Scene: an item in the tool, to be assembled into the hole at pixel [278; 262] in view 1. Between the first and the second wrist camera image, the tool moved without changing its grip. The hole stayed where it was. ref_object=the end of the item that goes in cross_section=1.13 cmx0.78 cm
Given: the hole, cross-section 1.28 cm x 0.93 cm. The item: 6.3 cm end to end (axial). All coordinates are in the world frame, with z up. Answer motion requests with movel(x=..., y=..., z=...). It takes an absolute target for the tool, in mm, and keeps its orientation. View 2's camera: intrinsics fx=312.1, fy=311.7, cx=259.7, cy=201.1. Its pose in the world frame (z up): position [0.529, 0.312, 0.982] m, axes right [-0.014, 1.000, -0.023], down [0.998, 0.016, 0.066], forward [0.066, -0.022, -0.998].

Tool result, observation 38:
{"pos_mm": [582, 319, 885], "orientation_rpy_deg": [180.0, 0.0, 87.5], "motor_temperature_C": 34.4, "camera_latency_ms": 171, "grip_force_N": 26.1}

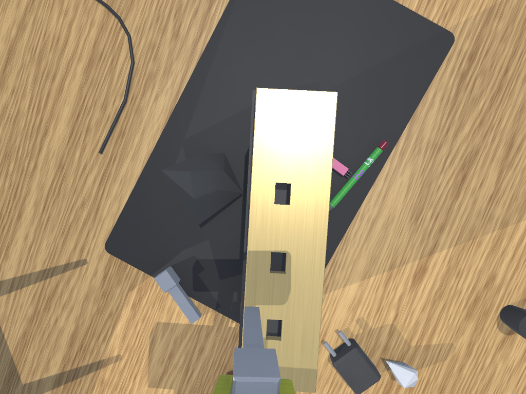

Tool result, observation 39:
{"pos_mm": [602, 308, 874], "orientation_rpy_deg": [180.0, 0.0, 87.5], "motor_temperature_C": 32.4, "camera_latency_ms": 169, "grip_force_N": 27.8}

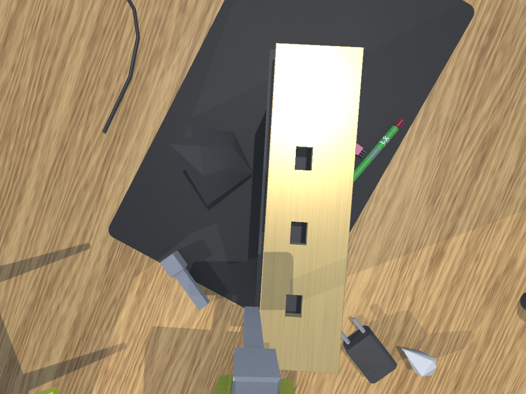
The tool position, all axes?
[602, 308, 874]
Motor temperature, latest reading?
32.4 C
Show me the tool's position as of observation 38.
[582, 319, 885]
